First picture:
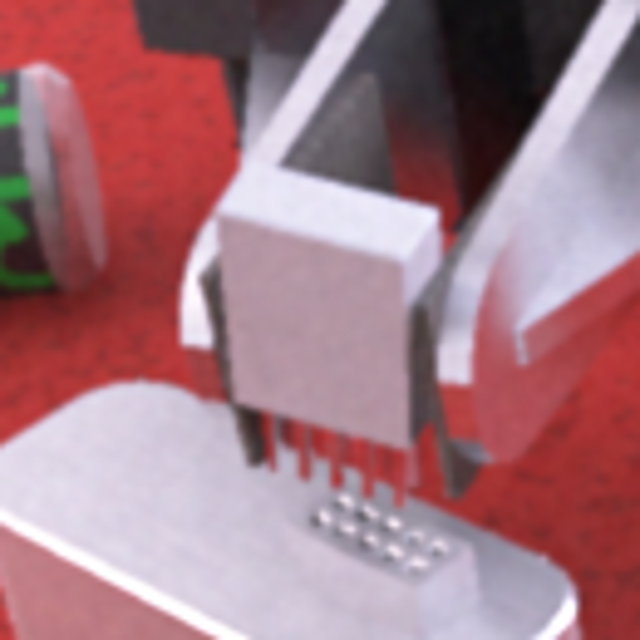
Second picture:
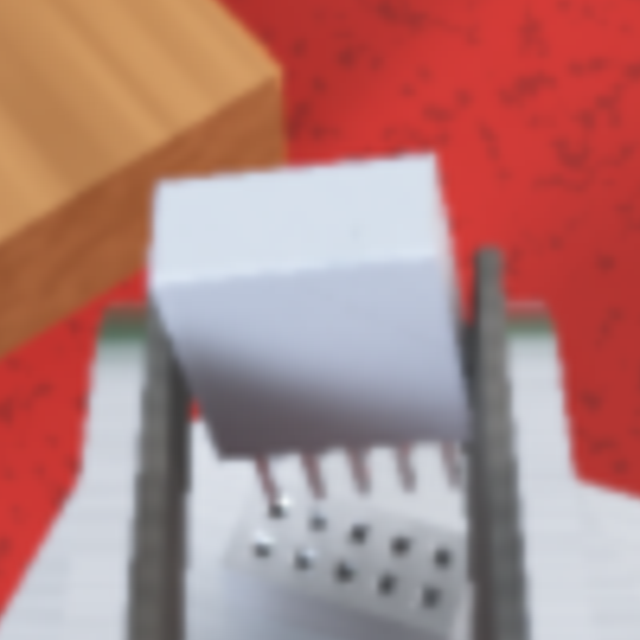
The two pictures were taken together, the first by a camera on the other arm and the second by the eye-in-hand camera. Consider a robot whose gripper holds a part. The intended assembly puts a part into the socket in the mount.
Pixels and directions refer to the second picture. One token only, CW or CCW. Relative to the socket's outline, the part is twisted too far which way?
CCW
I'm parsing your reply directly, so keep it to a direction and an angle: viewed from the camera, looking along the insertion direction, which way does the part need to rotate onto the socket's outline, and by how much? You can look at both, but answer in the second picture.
clockwise 19°
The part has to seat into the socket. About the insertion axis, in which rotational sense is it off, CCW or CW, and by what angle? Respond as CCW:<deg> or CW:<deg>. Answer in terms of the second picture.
CCW:19
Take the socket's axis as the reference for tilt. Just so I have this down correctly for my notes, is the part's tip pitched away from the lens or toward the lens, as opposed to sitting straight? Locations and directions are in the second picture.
Toward
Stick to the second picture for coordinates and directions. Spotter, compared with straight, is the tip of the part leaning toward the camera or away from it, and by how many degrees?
Toward the camera, 4°
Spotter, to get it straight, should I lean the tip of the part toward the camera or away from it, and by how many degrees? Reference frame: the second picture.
Away from the camera, 4°
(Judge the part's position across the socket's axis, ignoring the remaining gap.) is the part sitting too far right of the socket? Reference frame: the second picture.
yes
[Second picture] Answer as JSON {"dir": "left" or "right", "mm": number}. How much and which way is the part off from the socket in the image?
{"dir": "right", "mm": 0.9}
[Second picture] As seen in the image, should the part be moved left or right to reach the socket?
Left
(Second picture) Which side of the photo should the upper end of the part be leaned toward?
The right.
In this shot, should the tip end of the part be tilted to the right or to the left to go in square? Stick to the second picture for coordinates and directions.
It should be tilted to the left.
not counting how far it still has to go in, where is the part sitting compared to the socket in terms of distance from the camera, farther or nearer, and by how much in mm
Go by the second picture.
farther, 1.8 mm
